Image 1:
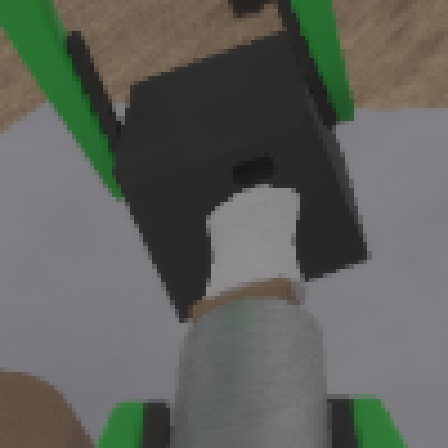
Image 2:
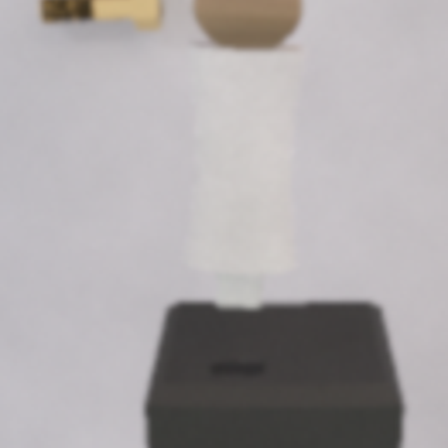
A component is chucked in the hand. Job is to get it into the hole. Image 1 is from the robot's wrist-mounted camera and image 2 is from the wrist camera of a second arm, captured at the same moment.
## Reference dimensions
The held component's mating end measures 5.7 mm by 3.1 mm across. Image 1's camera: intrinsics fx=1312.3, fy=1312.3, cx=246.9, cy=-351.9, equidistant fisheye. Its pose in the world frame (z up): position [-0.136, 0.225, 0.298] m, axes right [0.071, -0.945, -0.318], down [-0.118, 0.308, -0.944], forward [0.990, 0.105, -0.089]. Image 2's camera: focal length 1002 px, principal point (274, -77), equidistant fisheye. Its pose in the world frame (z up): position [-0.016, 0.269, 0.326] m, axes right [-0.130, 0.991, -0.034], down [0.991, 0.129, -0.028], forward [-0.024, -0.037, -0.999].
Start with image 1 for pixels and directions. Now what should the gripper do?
It's lined up and straight, so push it straight in.
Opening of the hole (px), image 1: (254, 171)
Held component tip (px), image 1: (254, 197)
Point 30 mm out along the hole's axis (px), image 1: (259, 258)
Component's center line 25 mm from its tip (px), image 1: (252, 279)
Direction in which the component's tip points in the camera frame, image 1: [0.01, -0.02, 1.00]
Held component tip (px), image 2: (238, 301)
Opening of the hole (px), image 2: (237, 367)
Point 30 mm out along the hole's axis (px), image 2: (234, 139)
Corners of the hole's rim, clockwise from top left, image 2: (212, 359), (263, 360), (262, 374), (210, 374)
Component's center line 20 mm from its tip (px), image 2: (243, 145)
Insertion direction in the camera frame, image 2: [0.00, 1.00, 0.07]
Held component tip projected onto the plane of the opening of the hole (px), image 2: (239, 366)
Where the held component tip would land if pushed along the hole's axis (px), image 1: (252, 173)
